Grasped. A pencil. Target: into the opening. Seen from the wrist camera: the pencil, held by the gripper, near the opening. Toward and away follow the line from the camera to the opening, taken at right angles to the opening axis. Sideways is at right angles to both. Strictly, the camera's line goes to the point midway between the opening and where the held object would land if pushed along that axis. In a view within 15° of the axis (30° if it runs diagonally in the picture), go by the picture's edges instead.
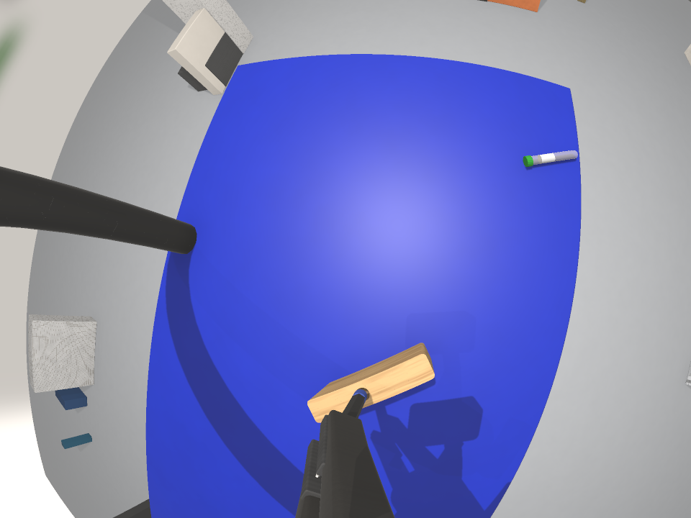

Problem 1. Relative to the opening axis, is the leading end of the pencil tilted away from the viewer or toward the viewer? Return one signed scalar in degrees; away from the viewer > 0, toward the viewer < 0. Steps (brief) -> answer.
If it were straight, the pencil would be seen about 21° from end-on
It's seen about 18° from end-on
Its tail end leans 21 - 18 = 3° toward the viewer, so its leading end points away from the viewer
So: 3
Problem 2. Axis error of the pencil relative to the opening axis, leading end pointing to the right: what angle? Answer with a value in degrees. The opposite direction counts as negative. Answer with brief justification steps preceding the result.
Leading end at [360, 395]
50 mm back along its center line: [349, 418]
If it were straight, that would be at [344, 419]
The difference has a component of 3.0 px to the right
At about 1.63 px/mm, that's 3.0 / 1.63 = 1.8 mm
Its tail end leans asin(1.8 / 50) = 2° that way, so its leading end points to the left
So: -2
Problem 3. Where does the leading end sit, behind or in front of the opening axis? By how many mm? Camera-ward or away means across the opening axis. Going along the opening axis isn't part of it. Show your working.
Leading end at [360, 395], opening at [362, 394]
Gap along the axis ≈ 15.8 mm
Pushed straight in, it lands at [364, 389]
Its miss has a component of 5.3 px toward the viewer
Scale that way ≈ 1.13 px/mm
Offset = 5.3 / 1.13 = 4.7 mm
So: in front, 4.7 mm
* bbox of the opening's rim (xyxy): [355, 387, 369, 401]
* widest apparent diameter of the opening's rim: 15 px
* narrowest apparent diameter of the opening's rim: 13 px
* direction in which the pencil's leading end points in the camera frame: [0.22, 0.16, 0.96]
